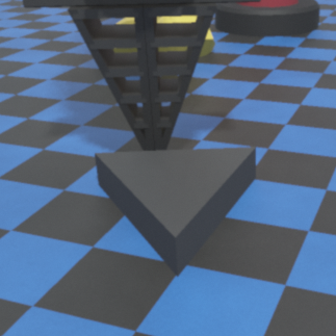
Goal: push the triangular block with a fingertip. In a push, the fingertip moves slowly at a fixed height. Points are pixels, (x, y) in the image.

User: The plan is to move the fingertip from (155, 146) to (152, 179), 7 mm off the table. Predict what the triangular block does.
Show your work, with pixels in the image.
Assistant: In the image, it goes mostly down.
The center of mass is at (176, 191).
The push's line passes left of the center of mass.
Pushing down, left of the center of mass, turns it counterclockwise.
Answer: It slides, and turns counterclockwise by about 5° (seen from above).
